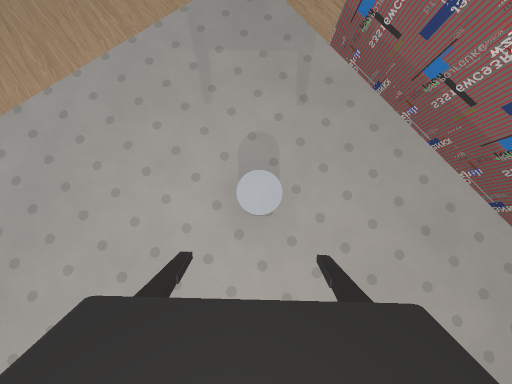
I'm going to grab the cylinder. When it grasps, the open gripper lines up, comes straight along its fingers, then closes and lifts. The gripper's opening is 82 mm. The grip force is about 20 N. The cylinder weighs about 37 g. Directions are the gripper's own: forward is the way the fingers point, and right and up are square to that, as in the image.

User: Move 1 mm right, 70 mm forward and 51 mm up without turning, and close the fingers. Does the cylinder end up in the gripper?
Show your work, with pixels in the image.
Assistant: Open fingertips: (215, 165) and (300, 167)
Their height above the table: 32 mm
Way in: clear.
Between the pads: nothing. They close 14 mm to the side of it.
Answer: No
